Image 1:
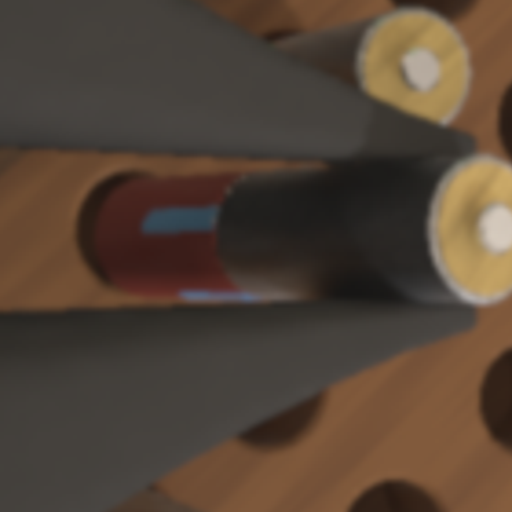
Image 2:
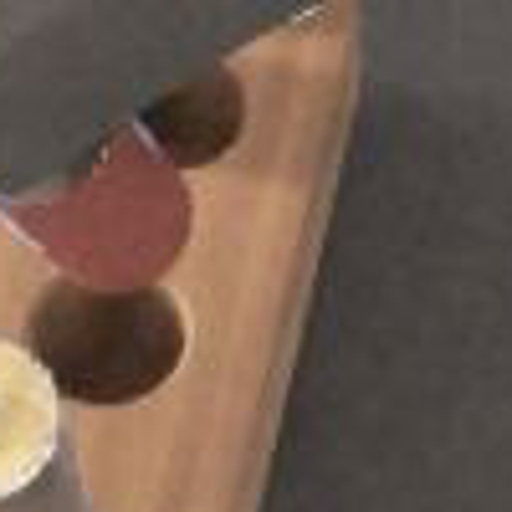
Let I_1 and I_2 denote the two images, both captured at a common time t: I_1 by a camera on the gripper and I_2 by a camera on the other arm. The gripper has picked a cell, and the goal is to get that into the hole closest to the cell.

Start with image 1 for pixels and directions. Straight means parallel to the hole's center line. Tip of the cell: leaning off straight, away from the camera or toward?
Toward

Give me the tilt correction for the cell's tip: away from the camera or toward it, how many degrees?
Away from the camera, 17°

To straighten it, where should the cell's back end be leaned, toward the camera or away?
It should be leaned toward the camera.

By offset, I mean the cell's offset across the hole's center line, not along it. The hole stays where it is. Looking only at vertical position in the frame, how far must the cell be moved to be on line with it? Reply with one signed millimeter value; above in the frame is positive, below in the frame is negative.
+0.7 mm

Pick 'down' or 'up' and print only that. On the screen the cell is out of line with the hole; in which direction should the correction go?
up

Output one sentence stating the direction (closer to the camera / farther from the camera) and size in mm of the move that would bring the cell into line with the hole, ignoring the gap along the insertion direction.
Move it 2.9 mm farther from the camera.
